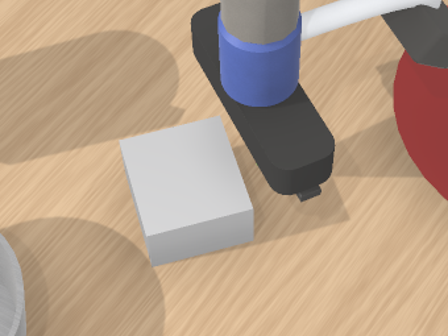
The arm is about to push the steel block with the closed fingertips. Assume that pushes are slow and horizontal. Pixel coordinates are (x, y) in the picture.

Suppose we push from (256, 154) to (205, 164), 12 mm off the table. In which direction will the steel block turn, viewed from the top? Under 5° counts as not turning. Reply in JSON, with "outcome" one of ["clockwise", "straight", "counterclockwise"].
{"outcome": "counterclockwise"}
